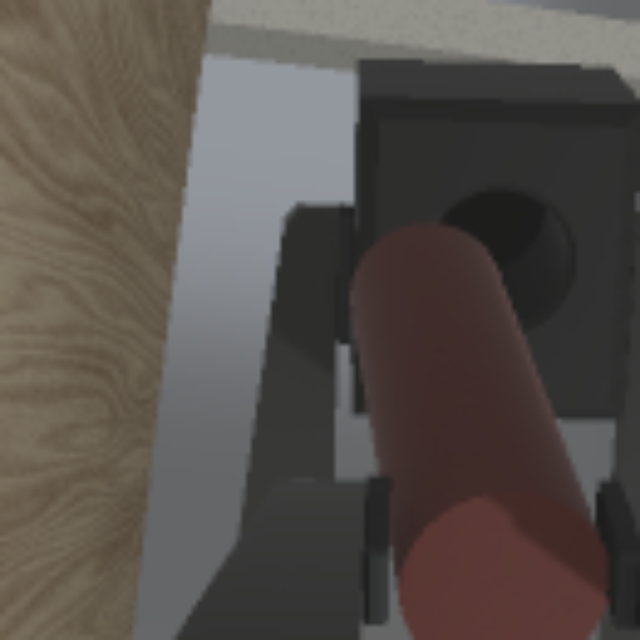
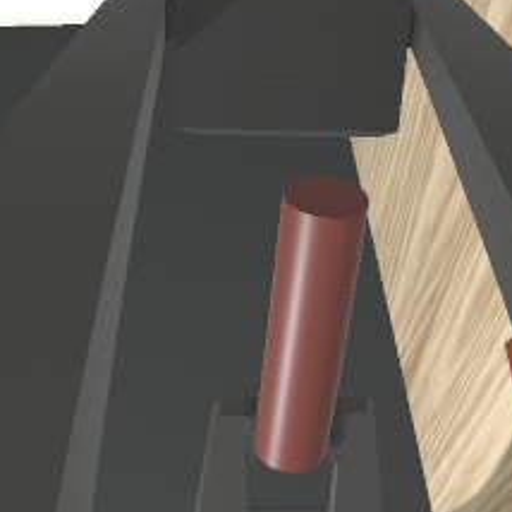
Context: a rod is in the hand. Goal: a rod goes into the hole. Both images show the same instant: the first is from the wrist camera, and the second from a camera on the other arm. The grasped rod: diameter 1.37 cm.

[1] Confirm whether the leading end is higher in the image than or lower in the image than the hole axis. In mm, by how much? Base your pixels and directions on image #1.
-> Higher, 2.5 mm

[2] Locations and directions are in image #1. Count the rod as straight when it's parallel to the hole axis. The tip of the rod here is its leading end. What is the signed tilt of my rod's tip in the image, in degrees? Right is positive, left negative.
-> -3°

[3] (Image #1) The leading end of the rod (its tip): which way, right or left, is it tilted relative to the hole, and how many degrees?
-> Left, 3°

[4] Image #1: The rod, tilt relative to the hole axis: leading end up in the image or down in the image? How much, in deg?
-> Up, 4°

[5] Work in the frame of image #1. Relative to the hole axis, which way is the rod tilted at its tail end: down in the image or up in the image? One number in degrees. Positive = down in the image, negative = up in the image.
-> 4

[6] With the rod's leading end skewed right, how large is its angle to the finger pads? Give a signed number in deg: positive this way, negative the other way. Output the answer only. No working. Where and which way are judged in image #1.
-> -5

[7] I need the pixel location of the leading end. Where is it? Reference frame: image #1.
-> (426, 295)

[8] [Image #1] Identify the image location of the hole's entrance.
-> (498, 261)

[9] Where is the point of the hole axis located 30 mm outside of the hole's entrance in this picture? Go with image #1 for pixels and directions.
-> (525, 350)

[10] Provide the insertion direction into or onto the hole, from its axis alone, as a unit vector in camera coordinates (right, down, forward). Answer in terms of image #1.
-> [-0.07, -0.36, 0.93]

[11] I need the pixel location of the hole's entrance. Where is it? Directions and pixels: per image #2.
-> (280, 82)

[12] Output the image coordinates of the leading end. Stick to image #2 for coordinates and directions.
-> (326, 195)

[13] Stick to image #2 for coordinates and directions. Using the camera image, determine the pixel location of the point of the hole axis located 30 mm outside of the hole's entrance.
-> (271, 249)

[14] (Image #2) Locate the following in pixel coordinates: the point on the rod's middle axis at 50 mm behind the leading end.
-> (293, 426)

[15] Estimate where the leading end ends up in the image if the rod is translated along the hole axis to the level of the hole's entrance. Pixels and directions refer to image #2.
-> (335, 76)

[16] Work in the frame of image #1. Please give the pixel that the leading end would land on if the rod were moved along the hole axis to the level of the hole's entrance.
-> (417, 238)
